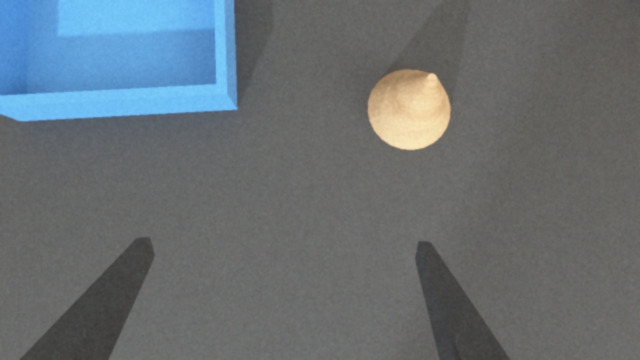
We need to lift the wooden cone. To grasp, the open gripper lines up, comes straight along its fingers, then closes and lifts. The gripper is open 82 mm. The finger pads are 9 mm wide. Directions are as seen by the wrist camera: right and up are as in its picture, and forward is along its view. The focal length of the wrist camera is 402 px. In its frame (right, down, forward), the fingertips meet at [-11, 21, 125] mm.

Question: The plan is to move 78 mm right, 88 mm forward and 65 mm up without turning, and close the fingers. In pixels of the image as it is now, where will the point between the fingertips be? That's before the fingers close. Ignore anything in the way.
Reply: [447, 96]

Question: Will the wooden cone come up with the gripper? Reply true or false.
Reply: true

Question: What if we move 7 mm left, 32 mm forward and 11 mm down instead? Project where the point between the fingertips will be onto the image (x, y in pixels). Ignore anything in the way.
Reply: [273, 261]

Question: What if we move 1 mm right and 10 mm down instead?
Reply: [289, 280]
